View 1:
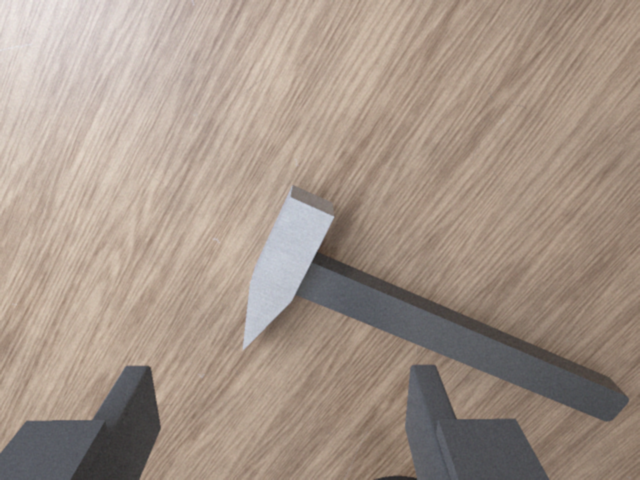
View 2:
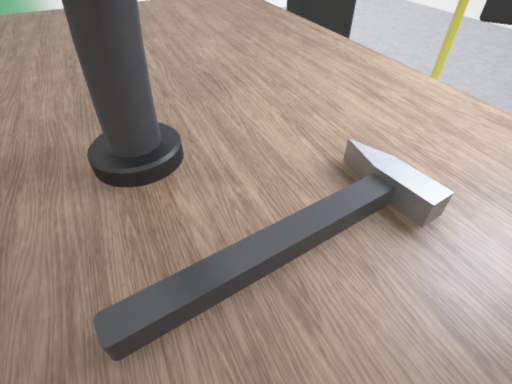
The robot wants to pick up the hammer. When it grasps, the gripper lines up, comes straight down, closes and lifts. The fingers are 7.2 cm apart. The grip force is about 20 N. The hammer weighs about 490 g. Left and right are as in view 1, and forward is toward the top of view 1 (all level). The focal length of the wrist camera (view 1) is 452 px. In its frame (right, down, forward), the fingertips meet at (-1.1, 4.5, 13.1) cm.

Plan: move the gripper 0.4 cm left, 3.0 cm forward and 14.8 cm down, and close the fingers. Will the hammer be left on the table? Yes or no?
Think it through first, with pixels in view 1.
Open fingertips: (229, 173) and (355, 173)
Their height above the table: 0.6 cm
Way in: clear.
The fingers overlap it by 2.0 cm from their tips.
They meet a corner or a slope.
That's too steep for friction to hold.
Answer: Yes

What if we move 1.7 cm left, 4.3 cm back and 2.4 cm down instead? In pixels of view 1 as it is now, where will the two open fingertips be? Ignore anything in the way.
(147, 443) and (340, 442)

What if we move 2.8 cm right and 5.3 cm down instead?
(272, 304) and (453, 303)

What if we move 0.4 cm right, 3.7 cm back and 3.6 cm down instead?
(209, 407) and (392, 407)

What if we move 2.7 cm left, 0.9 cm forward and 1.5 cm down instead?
(81, 339) and (313, 339)

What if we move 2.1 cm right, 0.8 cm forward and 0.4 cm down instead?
(232, 365) and (479, 364)

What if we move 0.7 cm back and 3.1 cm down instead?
(188, 350) and (389, 350)

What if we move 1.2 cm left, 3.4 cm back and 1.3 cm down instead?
(149, 449) and (359, 448)
